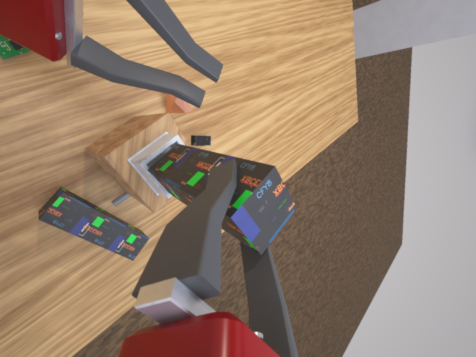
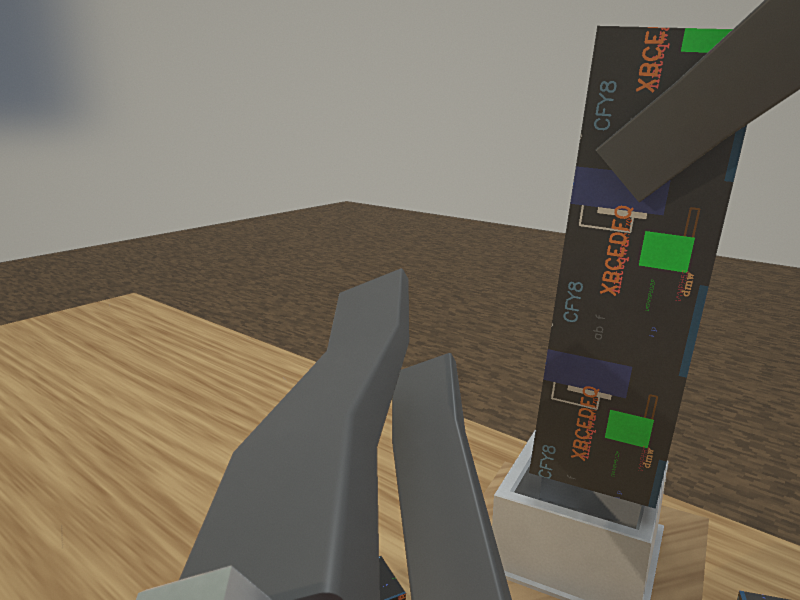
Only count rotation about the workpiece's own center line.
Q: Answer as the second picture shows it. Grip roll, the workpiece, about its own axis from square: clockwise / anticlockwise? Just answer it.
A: anticlockwise
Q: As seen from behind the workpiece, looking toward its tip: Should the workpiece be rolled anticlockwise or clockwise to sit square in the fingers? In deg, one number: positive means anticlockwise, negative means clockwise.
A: -3
